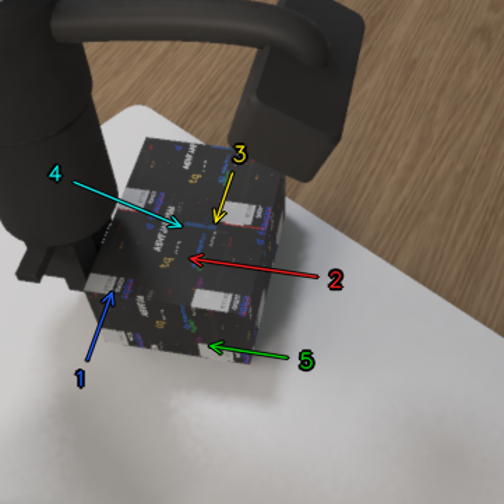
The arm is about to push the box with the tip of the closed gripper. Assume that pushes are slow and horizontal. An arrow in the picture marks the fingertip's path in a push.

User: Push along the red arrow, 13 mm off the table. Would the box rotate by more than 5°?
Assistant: No.
